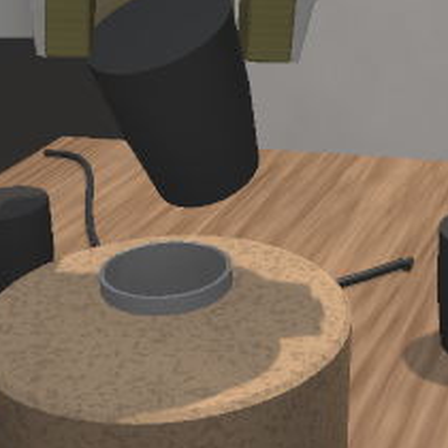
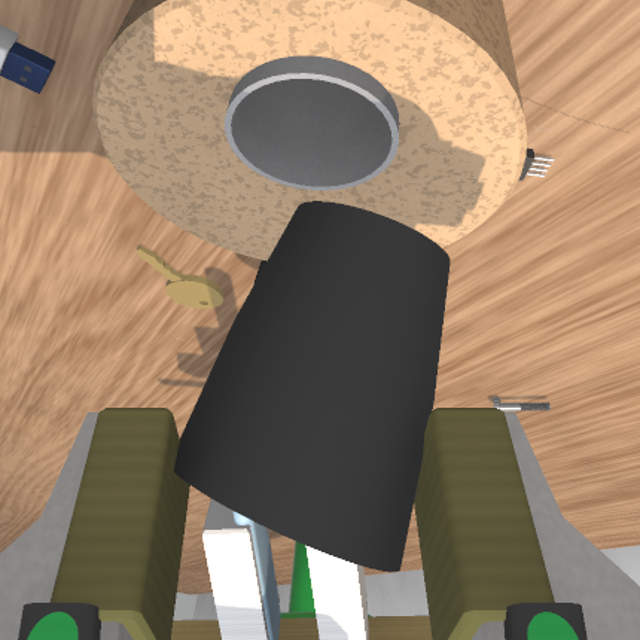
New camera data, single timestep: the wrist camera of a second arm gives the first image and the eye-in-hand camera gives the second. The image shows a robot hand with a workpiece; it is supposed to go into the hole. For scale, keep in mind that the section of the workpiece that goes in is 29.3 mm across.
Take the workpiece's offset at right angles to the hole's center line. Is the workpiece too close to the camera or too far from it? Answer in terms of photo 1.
Too far
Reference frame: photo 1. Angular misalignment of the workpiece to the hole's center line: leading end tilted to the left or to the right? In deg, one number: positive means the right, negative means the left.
14
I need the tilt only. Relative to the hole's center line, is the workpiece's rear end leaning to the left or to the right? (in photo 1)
Left
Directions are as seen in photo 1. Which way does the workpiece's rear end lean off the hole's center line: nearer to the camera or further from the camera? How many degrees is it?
Nearer, 17°
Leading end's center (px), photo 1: (207,171)
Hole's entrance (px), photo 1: (164,267)
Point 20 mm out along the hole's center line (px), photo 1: (157,188)
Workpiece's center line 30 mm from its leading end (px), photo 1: (167,58)
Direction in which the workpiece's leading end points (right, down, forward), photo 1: [0.34, 0.62, 0.71]
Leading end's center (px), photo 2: (370,237)
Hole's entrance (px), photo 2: (310,137)
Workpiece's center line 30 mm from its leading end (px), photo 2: (301,448)
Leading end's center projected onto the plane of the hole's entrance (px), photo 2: (375,131)
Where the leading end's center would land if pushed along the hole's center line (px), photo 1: (212,258)
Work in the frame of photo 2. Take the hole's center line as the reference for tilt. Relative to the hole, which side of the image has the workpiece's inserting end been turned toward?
Right
